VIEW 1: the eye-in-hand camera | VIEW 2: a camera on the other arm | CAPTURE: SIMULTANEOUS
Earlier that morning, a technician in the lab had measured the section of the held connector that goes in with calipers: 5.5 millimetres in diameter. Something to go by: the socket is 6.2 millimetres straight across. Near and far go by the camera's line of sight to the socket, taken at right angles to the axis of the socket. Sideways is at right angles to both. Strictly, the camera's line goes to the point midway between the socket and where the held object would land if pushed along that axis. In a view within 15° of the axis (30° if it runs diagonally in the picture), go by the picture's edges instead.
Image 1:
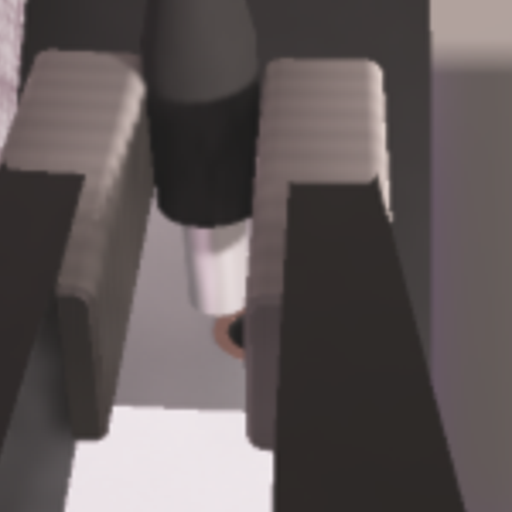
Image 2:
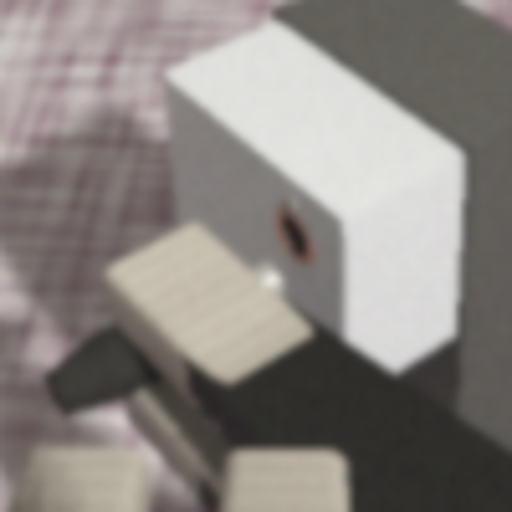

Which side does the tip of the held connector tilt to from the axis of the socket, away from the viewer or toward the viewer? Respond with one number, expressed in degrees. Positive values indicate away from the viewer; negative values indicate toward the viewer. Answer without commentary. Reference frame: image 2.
-5.4
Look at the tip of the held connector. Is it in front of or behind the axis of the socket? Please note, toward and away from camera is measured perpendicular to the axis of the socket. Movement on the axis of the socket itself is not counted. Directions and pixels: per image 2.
behind
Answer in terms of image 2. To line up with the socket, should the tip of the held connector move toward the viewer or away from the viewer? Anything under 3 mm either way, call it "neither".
neither
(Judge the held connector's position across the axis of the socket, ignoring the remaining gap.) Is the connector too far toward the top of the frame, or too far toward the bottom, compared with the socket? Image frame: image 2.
Too far toward the bottom
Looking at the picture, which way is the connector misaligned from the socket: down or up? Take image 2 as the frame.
Down
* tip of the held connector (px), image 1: (221, 304)
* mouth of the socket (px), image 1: (262, 331)
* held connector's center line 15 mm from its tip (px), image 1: (207, 158)
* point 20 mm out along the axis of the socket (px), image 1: (260, 151)
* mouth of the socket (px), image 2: (294, 236)
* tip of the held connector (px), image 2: (276, 276)
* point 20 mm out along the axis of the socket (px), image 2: (172, 303)
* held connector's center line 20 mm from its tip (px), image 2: (147, 346)
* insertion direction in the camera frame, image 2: [0.78, -0.38, 0.50]
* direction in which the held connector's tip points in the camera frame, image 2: [0.82, -0.39, 0.41]
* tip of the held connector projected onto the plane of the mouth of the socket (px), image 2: (303, 261)
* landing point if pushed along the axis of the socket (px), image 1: (222, 342)
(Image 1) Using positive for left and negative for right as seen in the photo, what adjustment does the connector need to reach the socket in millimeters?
-3.6 mm
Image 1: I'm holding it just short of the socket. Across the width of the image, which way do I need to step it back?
To the right.
